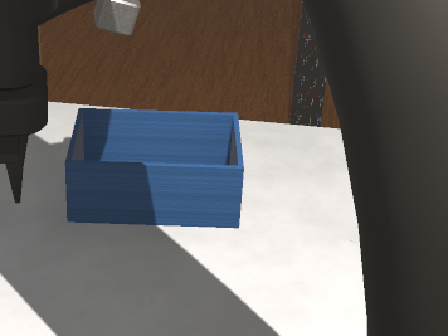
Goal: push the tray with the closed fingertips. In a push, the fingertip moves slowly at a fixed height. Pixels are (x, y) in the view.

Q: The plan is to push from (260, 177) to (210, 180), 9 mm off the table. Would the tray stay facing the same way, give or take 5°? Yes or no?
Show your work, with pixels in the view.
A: In the view, it goes mostly left.
The center of mass is at (155, 172). Projected to the push's height, it's at (155, 183).
The push's line passes through the center of mass.
Pushing left, through the center of mass, slides it with almost no turn.
Answer: Yes
